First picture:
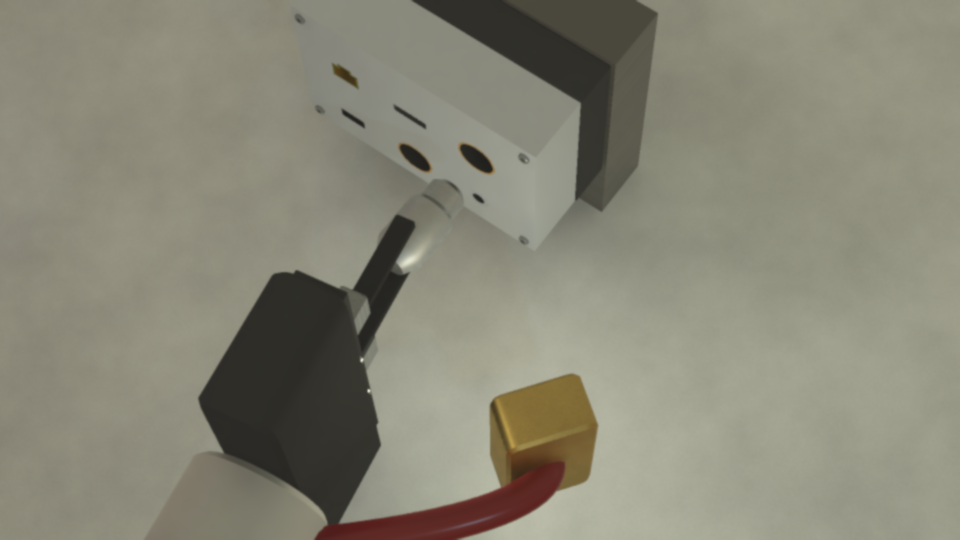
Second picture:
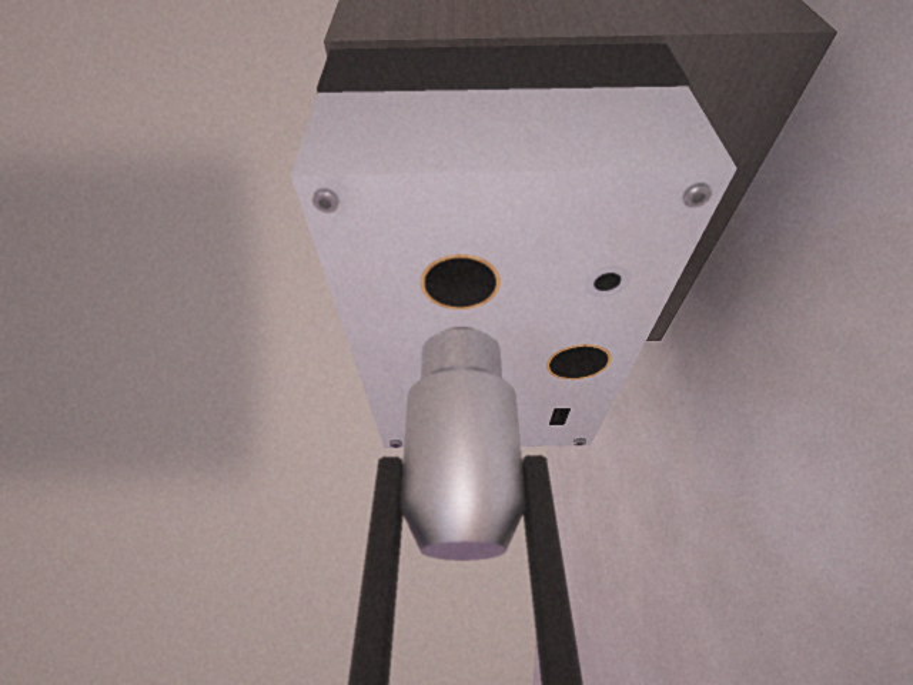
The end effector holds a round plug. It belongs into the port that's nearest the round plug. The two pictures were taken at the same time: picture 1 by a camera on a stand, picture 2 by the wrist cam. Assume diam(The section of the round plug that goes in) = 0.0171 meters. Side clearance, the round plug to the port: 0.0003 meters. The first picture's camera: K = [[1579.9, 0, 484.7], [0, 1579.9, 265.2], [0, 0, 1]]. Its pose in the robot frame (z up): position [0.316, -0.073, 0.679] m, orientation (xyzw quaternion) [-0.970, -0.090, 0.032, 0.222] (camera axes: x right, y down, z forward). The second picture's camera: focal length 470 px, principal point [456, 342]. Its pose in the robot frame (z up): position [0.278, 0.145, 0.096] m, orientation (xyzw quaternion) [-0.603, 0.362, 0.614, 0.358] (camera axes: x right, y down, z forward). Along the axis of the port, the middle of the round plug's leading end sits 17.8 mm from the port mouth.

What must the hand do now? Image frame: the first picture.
It's lined up and straight, so slide it straight in.
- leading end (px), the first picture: [451, 188]
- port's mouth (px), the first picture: [476, 158]
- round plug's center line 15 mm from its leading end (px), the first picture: [429, 214]
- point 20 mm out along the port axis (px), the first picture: [448, 192]
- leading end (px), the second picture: [460, 343]
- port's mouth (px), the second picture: [460, 283]
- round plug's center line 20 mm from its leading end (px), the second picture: [461, 426]
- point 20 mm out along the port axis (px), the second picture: [461, 351]
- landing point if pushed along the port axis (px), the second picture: [460, 283]
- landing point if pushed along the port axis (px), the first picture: [476, 158]
